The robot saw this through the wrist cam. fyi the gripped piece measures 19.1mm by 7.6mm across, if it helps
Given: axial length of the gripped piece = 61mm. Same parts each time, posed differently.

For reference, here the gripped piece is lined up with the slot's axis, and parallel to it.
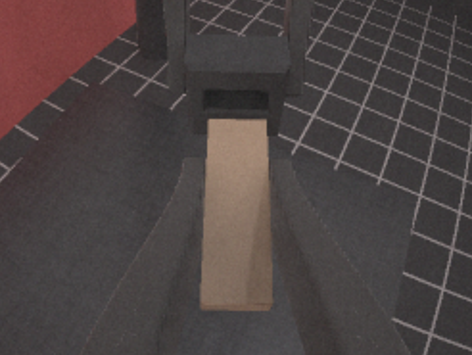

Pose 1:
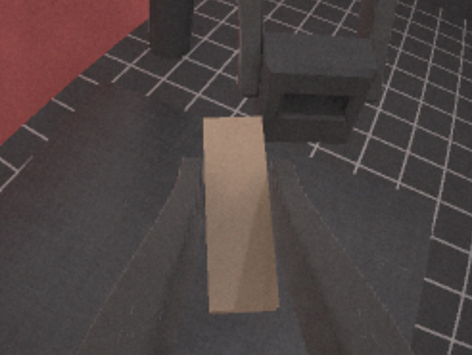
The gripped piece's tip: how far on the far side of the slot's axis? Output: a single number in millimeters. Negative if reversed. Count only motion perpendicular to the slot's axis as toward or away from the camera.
3.8

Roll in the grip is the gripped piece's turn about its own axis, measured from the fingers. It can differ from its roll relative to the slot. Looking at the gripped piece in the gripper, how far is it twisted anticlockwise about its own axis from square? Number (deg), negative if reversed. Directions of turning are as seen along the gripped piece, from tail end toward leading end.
0

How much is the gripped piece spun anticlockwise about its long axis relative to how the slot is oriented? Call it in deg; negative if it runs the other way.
1

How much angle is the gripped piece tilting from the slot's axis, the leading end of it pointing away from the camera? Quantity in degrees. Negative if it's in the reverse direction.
-7

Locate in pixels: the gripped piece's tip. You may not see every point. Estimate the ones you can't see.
[231, 122]

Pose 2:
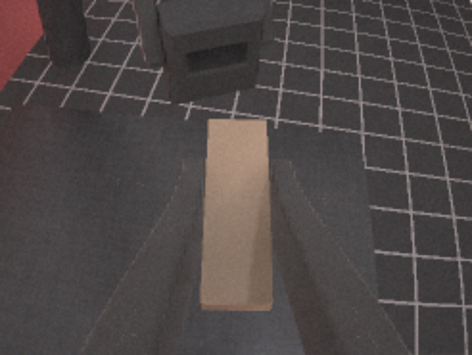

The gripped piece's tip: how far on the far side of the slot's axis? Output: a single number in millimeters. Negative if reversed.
7.6

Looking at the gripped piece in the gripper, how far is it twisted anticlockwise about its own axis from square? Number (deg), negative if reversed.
0

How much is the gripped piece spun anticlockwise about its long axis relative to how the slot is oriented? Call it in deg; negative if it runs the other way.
1

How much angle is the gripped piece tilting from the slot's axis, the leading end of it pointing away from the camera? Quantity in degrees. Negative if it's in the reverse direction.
6

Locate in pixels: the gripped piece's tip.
[237, 125]

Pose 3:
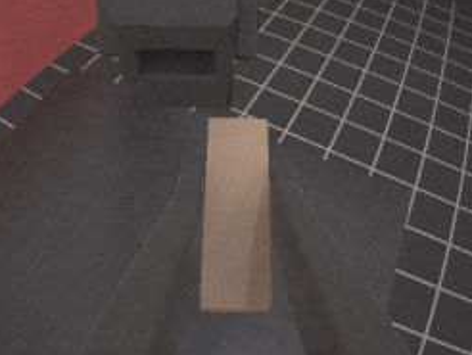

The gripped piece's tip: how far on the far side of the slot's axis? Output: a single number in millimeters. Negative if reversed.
24.8

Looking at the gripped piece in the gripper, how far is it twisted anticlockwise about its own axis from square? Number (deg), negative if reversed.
0

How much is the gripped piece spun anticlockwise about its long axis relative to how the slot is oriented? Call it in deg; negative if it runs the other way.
0

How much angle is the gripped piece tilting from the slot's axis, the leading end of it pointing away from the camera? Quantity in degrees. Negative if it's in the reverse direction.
-3

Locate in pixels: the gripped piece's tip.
[237, 124]

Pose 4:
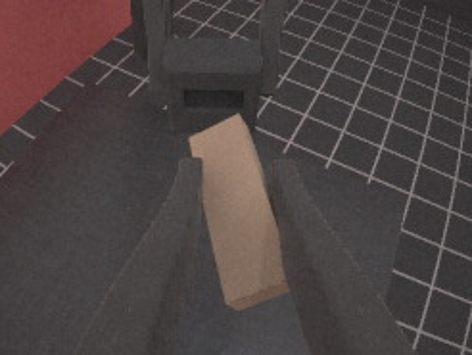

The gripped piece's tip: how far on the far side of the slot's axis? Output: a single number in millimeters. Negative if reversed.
-3.8

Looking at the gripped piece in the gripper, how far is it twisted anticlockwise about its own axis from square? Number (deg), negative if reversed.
27

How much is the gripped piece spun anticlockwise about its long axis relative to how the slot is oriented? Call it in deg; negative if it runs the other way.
26

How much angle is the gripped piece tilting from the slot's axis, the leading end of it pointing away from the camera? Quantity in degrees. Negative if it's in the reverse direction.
9

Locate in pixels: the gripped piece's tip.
[218, 131]

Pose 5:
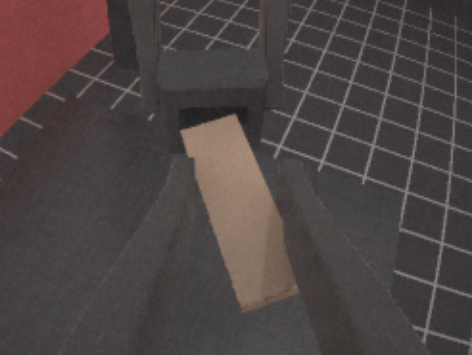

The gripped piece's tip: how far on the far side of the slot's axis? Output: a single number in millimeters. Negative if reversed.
1.7

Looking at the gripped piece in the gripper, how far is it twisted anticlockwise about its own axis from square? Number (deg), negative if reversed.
7

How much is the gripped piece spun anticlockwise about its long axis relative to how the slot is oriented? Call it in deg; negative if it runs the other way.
6

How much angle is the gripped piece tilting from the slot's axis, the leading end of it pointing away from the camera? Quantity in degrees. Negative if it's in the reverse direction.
1

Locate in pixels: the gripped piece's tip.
[209, 128]

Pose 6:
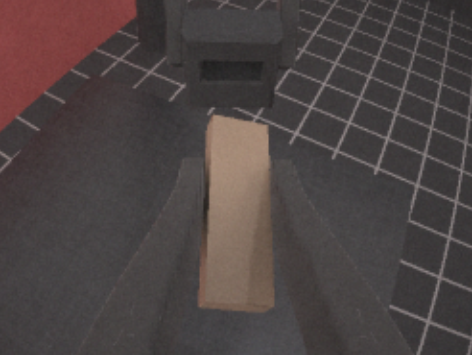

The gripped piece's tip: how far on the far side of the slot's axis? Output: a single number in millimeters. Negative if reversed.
1.7

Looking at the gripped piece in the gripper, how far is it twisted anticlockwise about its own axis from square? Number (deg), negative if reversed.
-15

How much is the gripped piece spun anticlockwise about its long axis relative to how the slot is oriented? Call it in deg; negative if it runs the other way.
-15

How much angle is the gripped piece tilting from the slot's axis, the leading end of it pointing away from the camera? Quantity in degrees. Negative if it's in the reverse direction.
0

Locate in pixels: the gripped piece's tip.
[237, 125]
